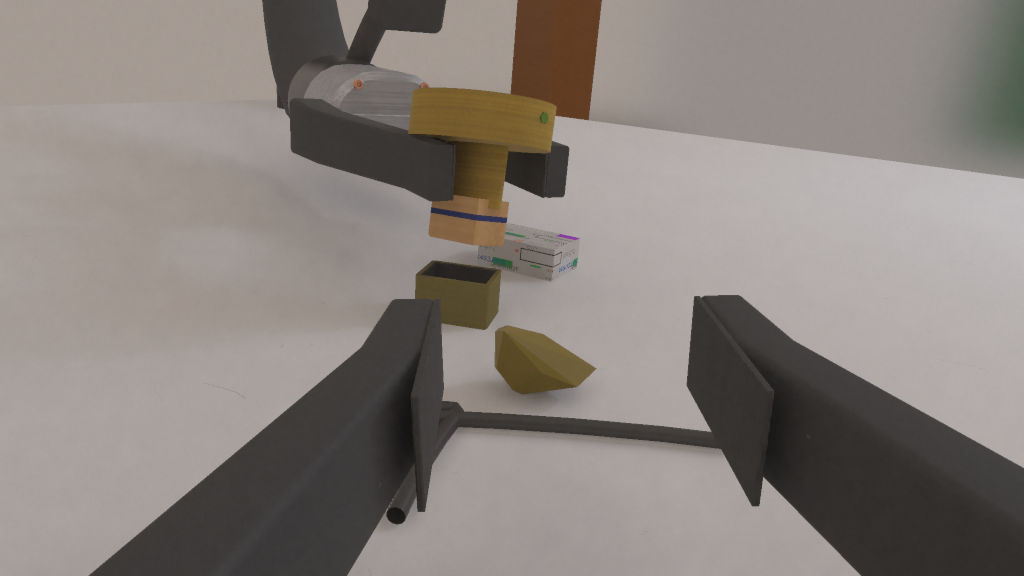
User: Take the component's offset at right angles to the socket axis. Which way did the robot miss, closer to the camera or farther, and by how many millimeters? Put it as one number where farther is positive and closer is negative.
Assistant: +6 mm
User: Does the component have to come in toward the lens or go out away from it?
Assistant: in
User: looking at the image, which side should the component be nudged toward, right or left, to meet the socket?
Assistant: left
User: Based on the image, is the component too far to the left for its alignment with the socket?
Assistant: No
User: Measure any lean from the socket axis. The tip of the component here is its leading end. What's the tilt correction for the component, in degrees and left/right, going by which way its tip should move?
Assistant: 4° right
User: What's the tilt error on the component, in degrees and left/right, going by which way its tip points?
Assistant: 4° left
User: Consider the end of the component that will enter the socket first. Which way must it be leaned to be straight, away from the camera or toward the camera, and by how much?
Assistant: Away from the camera, 11°
